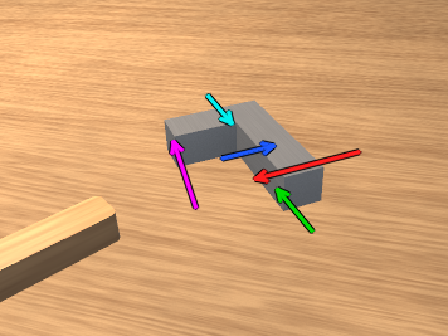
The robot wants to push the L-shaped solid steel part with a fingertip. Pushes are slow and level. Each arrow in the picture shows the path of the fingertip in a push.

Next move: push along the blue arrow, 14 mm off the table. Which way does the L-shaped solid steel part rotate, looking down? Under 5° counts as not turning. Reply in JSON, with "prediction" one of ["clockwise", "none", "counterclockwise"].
{"prediction": "counterclockwise"}

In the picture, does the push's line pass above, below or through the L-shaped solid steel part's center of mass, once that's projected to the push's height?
Below it

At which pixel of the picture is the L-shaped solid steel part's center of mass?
[245, 145]

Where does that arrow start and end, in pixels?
From [222, 158] to [273, 145]
